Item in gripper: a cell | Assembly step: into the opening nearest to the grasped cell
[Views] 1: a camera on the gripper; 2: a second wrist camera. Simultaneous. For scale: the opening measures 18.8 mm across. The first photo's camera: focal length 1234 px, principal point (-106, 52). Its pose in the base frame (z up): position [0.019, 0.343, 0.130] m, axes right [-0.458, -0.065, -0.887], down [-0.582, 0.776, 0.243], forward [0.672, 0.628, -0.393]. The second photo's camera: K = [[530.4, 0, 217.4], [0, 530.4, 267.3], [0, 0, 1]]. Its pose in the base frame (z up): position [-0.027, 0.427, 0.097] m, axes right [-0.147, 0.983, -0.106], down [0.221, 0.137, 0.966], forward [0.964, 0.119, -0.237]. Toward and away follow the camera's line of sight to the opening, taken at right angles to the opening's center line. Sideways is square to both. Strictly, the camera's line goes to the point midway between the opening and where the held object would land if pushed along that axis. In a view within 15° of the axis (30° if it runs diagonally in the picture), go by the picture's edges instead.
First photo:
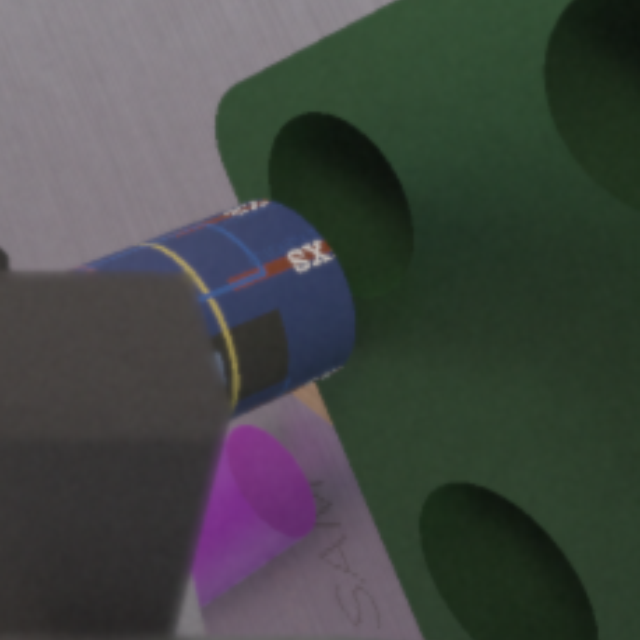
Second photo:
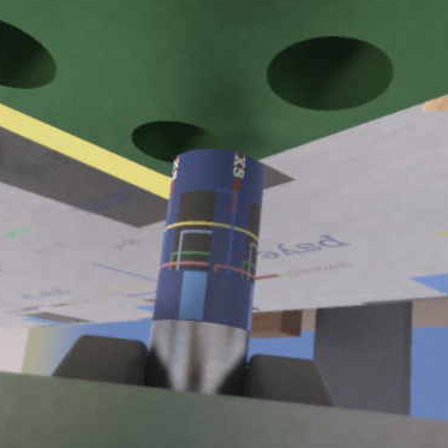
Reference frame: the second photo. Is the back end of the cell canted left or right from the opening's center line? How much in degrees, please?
0 deg

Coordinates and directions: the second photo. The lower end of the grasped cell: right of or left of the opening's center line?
right

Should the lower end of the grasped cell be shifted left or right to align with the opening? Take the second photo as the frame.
left
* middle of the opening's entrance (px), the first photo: (336, 204)
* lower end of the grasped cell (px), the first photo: (288, 286)
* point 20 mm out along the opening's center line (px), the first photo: (172, 268)
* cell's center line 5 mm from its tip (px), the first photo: (249, 302)
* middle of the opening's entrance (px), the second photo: (177, 144)
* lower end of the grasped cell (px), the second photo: (219, 168)
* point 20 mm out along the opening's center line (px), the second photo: (165, 239)
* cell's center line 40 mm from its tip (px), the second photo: (196, 370)
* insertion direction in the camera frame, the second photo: [0.11, -0.97, 0.24]
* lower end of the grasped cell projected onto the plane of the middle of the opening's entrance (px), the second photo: (221, 149)
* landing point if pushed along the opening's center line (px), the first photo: (319, 273)
